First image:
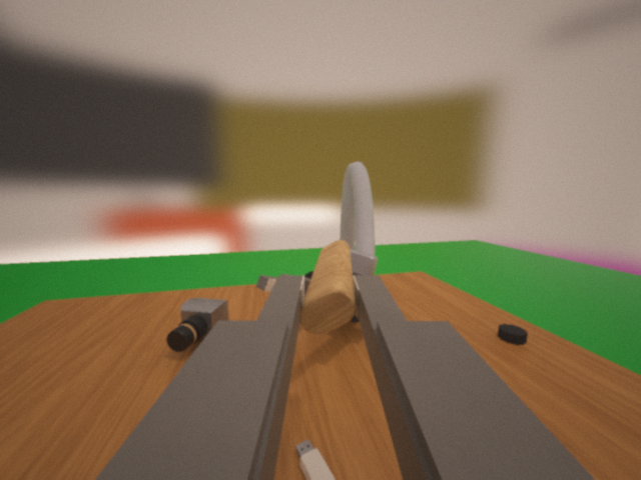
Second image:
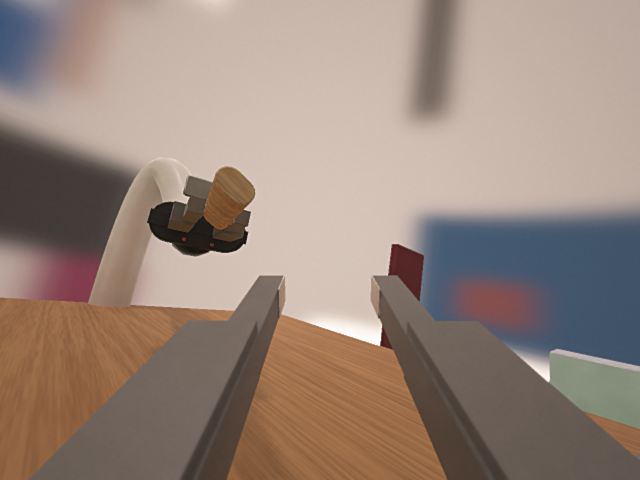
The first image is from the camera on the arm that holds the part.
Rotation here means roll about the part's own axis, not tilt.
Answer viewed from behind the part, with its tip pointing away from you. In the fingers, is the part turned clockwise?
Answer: no
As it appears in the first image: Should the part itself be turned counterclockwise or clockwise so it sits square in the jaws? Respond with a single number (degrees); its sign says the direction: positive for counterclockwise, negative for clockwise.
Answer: -30.8
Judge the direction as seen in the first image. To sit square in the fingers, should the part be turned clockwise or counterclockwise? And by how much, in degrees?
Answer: 30.8 deg clockwise
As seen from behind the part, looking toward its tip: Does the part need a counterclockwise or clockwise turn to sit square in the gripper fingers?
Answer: clockwise
